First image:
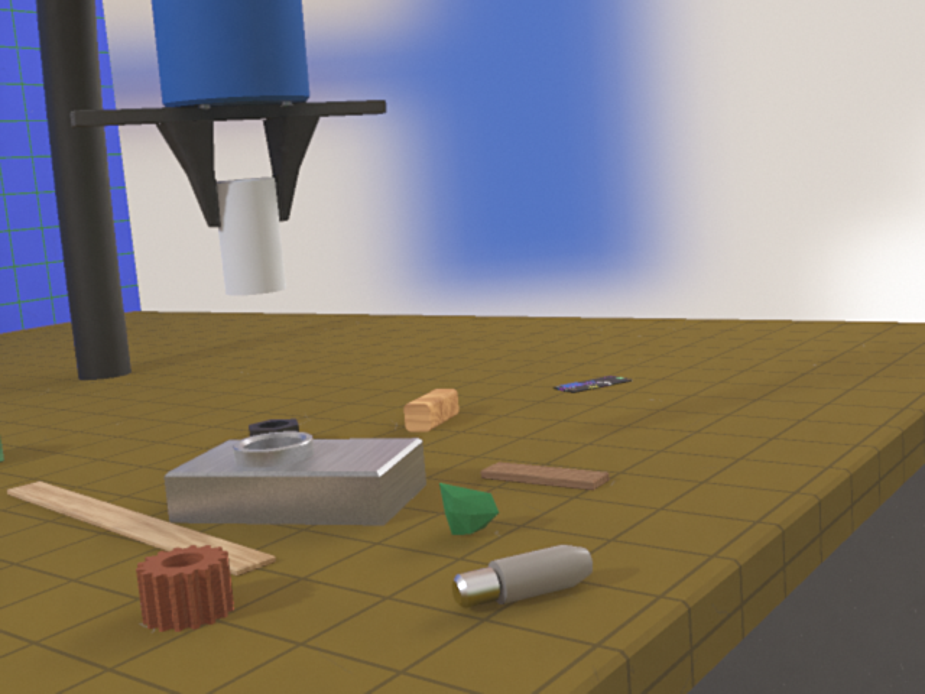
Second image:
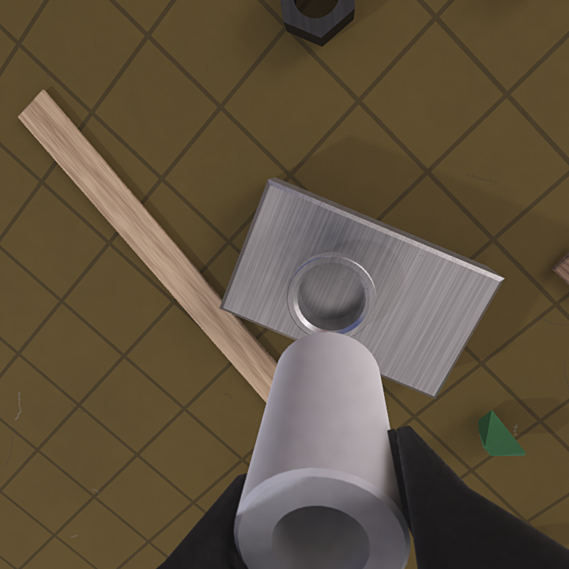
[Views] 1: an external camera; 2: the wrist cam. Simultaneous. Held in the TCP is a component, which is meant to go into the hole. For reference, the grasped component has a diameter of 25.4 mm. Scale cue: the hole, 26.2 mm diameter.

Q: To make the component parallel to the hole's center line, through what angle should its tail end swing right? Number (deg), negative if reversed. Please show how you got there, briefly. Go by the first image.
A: Tip at [256, 290]
30 mm back along its center line: [248, 220]
If it were straight, that would be at [248, 220]
The difference has a component of 0.2 px left
At about 2.43 px/mm, that's 0.2 / 2.43 = 0.1 mm
Its tail end leans asin(0.1 / 30) = 0° that way
Final answer: 0
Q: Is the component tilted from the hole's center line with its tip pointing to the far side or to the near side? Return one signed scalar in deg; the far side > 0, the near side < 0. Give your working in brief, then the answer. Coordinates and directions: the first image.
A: If it were straight, the component would be seen about 85° from end-on
It's seen about 83° from end-on
Its tail end leans 85 - 83 = 2° to the near side, so its tip points to the far side
Final answer: 2
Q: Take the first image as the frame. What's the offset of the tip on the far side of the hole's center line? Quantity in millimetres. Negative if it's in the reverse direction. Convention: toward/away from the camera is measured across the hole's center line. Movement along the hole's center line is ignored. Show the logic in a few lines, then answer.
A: The first image: tip at [256, 290], hole at [272, 441]
The second image: tip at [327, 380], hole at [331, 299]
Let g be the gap along the axis, d the offset away from the first image's camera, and s the offset to the right in the first image
s ≈ -0.2 mm
In the first image it looks 63.9 mm out along the axis: 0.98 g + 0.22 d = 63.9
In the second image it looks 19.5 mm out along the axis: 0.3 g - 0.95 d - 0.09 s = 19.5
Solving: g = 65.2 mm, d = 0.1 mm
Final answer: 0.1
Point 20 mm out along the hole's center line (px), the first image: [268, 395]
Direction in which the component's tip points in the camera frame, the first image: [0.07, 0.98, 0.19]
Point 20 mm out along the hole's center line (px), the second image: [330, 317]
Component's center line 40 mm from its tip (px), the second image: [321, 508]
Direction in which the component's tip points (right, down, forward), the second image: [0.11, -0.30, 0.95]
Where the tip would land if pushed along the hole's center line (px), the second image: [330, 299]
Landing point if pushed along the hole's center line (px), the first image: [272, 441]
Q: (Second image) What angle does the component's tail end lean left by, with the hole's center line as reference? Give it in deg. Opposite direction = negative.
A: 0
